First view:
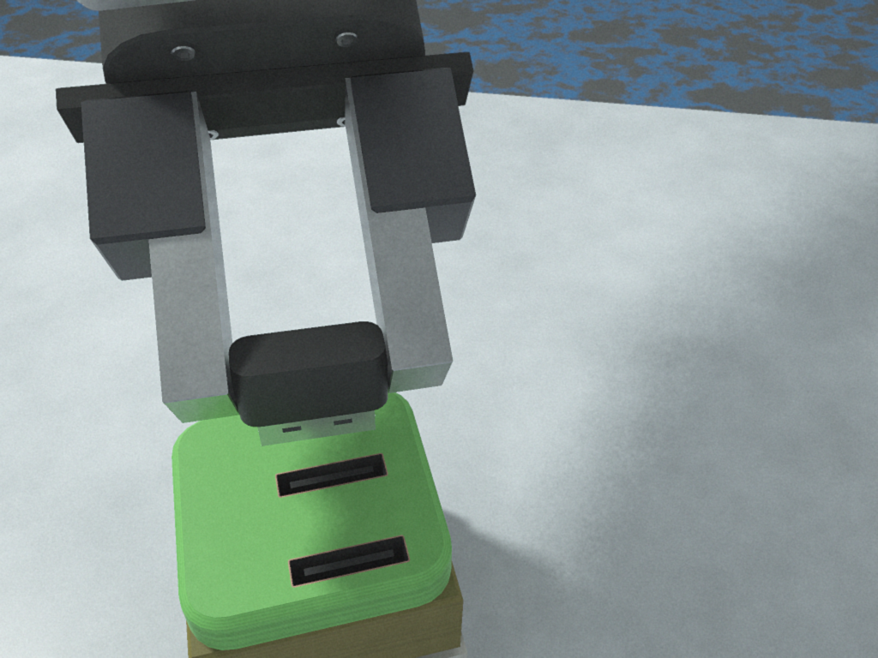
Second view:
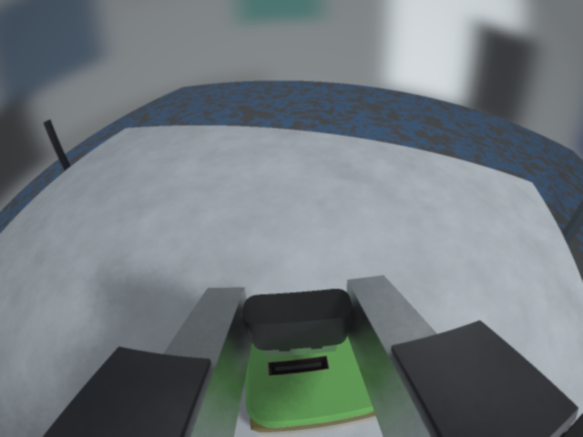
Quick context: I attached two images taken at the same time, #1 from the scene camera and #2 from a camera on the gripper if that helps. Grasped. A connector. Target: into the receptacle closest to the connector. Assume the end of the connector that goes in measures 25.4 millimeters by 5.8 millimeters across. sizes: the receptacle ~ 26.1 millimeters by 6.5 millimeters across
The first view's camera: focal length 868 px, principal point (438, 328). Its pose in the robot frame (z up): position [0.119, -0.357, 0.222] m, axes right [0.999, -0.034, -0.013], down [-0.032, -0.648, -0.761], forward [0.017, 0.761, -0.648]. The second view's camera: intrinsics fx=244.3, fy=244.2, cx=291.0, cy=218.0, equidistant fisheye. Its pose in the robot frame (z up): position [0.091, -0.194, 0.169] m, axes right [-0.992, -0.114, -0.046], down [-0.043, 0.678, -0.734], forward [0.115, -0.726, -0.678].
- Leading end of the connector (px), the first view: (317, 428)
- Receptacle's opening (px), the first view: (331, 474)
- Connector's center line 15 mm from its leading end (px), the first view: (312, 387)
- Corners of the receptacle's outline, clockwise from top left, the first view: (276, 474), (381, 453), (387, 474), (279, 496)
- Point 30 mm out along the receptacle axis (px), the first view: (321, 395)
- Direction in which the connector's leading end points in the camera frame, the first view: [-0.03, 0.66, 0.75]
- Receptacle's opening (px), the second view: (298, 366)
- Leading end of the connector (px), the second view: (300, 348)
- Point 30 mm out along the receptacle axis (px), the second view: (295, 339)
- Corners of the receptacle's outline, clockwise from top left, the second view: (268, 362), (326, 355), (328, 368), (268, 375)
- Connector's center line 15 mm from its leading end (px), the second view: (299, 328)
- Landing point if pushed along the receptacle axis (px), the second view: (301, 364)
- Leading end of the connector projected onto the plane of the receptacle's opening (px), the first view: (325, 478)
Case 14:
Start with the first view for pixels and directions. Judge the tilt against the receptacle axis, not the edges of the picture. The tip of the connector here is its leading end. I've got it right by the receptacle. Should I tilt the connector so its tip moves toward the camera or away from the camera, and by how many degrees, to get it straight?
Tip toward the camera, 3.0°
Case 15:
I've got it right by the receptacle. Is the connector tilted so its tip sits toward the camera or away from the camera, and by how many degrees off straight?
Tip away from the camera, 3.0°
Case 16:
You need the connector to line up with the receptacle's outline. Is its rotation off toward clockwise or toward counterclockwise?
It's off toward clockwise.
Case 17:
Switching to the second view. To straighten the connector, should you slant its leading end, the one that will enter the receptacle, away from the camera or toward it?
away
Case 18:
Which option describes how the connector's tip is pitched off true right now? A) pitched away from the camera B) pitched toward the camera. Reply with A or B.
B
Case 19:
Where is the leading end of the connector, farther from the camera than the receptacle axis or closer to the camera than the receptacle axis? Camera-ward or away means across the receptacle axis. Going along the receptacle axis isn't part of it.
Farther
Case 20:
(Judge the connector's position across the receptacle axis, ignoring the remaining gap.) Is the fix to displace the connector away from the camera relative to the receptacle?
No
